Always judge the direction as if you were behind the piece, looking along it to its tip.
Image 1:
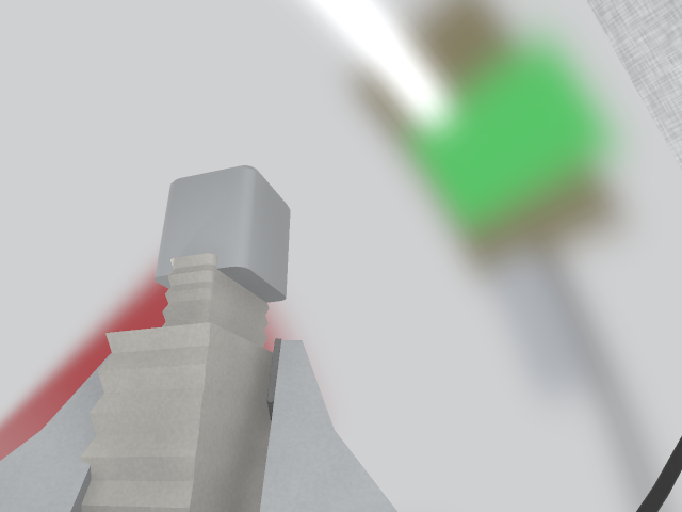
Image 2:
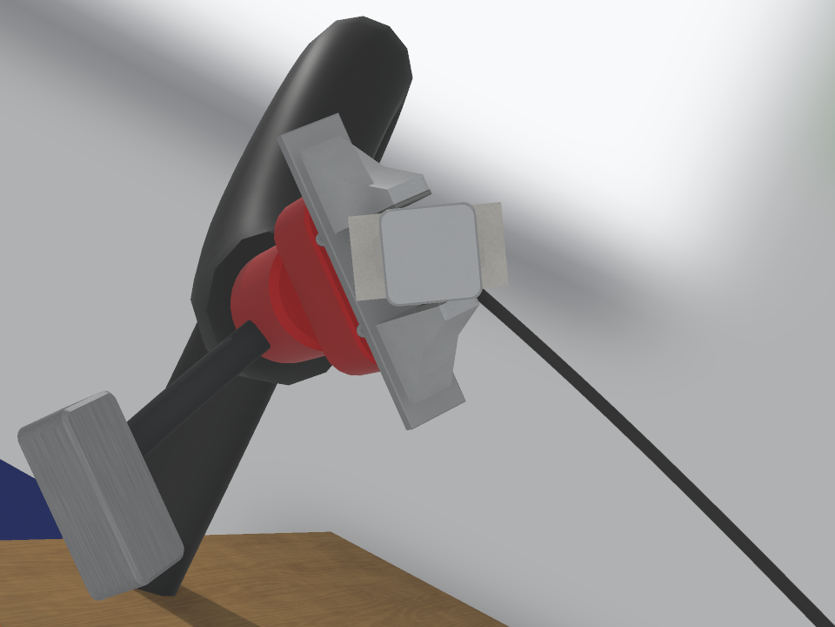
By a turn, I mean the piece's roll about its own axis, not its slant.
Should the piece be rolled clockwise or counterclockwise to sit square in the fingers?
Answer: clockwise
